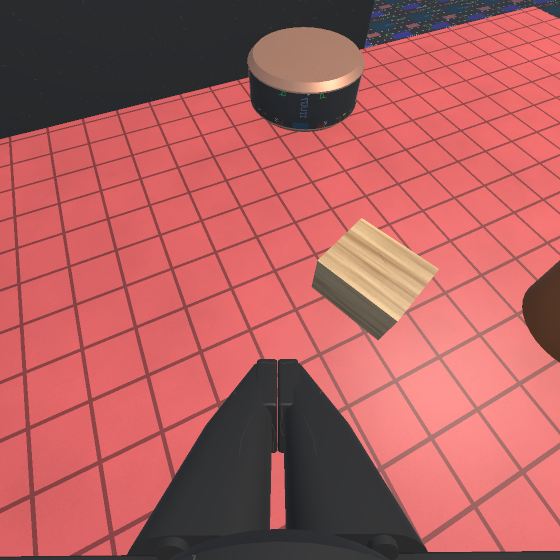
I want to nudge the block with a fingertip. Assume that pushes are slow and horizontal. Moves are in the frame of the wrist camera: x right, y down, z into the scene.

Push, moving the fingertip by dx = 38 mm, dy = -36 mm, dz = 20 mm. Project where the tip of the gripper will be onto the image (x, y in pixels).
[357, 289]

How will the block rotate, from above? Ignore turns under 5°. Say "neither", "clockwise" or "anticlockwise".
neither
